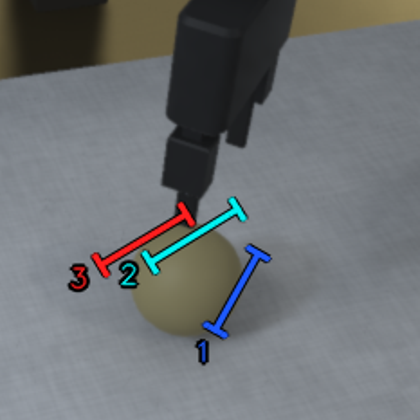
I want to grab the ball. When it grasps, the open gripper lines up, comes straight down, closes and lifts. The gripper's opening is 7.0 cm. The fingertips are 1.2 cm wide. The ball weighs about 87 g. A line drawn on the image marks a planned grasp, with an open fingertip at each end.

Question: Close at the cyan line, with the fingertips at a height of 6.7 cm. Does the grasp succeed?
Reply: No
